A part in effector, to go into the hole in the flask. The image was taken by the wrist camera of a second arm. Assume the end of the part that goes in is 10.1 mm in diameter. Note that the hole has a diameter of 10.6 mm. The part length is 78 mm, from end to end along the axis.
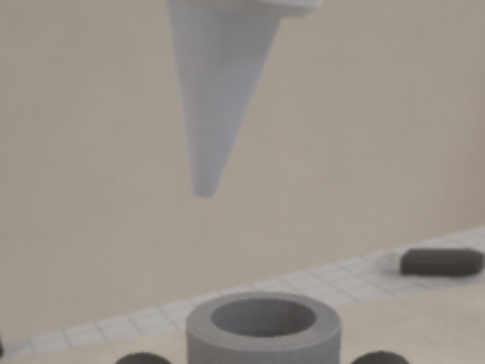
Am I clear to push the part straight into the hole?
No. Swing the part's back end 8.3° left, pivoting on its leading end. Move the part 5.7 mm right and 1.8 mm to the near side. Then guide it straight in.
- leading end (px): (203, 194)
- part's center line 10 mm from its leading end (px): (216, 80)
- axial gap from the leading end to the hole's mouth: 11.6 mm
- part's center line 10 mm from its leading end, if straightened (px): (199, 79)
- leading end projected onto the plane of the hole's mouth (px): (206, 310)
